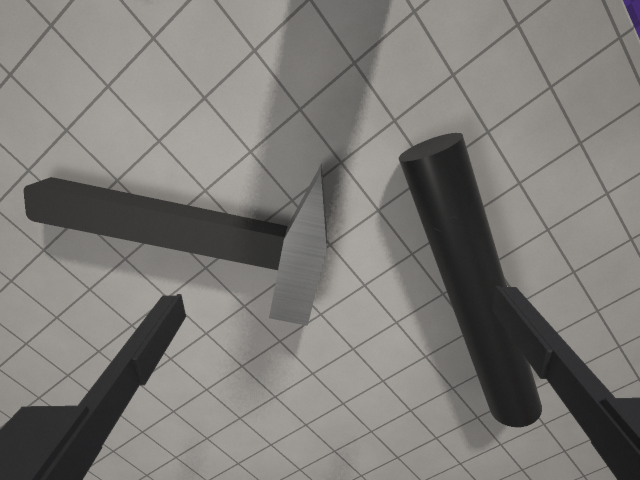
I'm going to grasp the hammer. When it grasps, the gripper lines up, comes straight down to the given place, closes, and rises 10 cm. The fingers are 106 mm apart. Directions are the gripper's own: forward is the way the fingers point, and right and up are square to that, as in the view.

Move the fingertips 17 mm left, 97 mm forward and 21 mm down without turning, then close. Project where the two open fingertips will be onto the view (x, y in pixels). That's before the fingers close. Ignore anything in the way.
(219, 247) and (394, 242)

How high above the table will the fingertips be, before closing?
14 mm

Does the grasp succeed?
No.

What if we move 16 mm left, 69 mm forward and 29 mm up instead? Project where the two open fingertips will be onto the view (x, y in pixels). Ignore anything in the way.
(190, 178) and (409, 170)

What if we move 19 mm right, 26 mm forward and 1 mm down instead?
(251, 270) and (515, 263)

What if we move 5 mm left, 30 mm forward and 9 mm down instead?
(201, 283) and (450, 277)

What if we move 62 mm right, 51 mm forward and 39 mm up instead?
(353, 158) and (609, 148)

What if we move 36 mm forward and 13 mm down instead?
(217, 286) and (456, 280)

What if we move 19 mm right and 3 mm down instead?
(238, 310) and (548, 302)

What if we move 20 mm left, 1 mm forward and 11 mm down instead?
(135, 329) and (429, 322)

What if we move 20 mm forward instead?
(201, 276) and (472, 269)
